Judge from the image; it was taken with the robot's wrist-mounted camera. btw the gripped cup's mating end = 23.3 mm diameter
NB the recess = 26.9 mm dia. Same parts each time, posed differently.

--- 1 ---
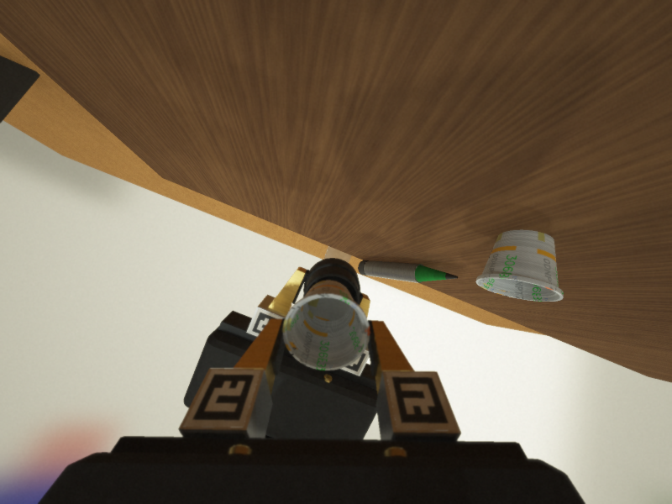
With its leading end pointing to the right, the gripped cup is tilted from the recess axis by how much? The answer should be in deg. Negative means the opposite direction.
0.1
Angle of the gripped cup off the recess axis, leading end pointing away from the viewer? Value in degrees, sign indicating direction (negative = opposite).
-0.3
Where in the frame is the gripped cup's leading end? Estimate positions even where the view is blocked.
(328, 301)
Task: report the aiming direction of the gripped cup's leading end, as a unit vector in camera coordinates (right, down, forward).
[0.01, -0.25, 0.97]

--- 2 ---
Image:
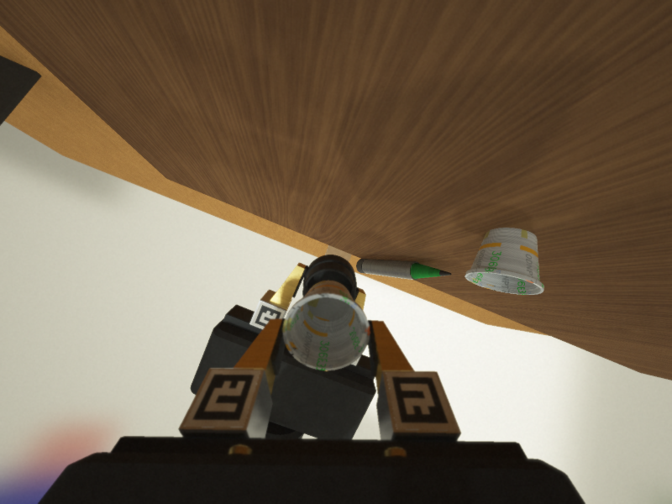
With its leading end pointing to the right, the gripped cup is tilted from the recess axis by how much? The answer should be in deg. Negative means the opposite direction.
0.0
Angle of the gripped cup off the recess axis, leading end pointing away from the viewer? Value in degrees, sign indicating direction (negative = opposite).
0.0
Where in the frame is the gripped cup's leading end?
(328, 301)
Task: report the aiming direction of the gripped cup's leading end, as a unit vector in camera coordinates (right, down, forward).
[0.00, -0.25, 0.97]

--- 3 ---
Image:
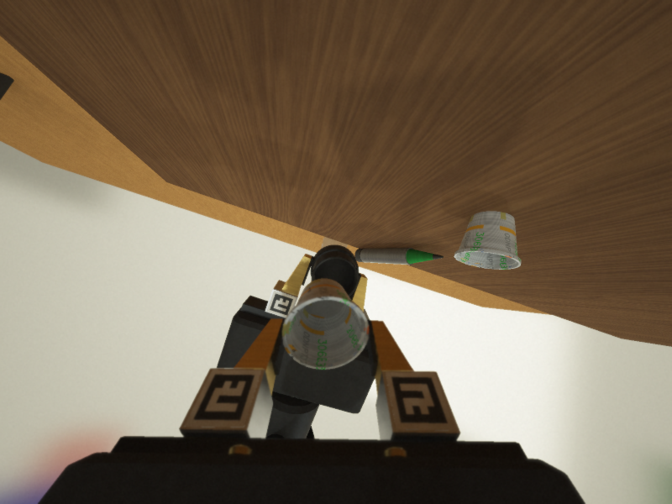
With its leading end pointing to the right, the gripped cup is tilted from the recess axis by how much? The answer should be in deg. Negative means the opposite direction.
-3.2
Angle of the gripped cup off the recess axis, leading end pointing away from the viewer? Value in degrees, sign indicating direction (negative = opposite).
-2.6
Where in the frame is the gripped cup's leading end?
(323, 299)
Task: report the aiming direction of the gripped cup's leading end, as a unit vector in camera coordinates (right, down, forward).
[-0.09, -0.32, 0.94]
